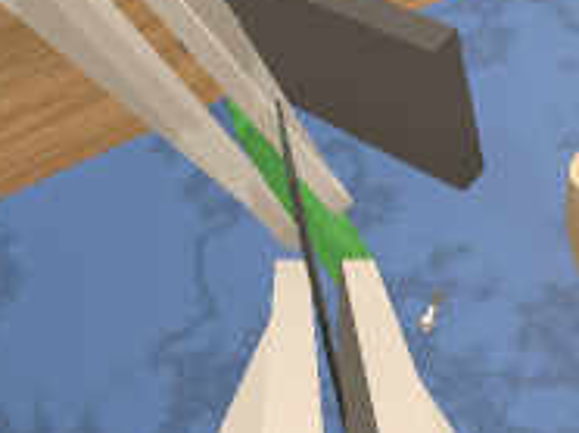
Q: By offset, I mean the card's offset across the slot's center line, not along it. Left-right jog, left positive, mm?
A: -4.6 mm
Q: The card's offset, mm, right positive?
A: -4.6 mm
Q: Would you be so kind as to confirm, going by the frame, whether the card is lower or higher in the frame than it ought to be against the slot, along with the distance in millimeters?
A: Higher, 7.9 mm
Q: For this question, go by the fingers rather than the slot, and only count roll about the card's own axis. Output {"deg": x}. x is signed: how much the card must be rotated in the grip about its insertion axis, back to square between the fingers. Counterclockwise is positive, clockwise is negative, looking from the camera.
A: {"deg": -13}
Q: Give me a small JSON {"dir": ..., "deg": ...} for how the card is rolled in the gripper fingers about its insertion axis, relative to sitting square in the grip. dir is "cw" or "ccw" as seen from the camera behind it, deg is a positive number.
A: {"dir": "ccw", "deg": 13}
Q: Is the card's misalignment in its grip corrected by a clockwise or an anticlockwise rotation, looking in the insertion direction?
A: Clockwise
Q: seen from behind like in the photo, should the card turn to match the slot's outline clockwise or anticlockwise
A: anticlockwise
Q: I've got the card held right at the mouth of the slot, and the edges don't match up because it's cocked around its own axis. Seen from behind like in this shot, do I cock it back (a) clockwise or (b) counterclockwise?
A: b
